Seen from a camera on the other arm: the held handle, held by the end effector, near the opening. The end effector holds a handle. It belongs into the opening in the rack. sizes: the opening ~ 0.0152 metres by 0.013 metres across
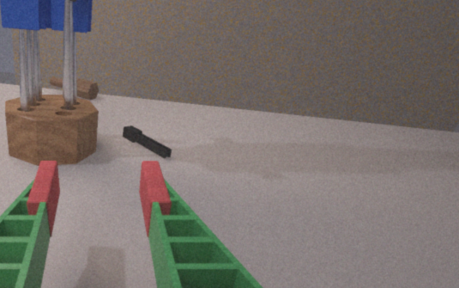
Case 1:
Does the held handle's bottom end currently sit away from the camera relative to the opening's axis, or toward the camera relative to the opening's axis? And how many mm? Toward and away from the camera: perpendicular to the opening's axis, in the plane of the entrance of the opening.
Can't tell exactly from this view: somewhere between 3 mm toward and 10 mm away. I'd look again from closer, or from another side.
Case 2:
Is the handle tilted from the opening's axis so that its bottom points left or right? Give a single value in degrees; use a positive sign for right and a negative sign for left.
0
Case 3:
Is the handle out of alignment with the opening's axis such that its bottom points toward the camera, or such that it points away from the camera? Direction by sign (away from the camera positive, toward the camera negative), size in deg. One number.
0
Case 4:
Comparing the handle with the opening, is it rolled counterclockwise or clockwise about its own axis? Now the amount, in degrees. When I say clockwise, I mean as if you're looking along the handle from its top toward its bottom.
Hard to tell from this view: probably between 17° clockwise and 32° counterclockwise. A closer look or another angle would help.
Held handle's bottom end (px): [67, 101]
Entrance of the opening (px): [63, 113]
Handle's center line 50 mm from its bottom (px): [68, 37]
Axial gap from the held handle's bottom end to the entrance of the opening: 11 mm
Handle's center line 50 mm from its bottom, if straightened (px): [68, 37]
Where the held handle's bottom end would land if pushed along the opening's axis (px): [67, 113]
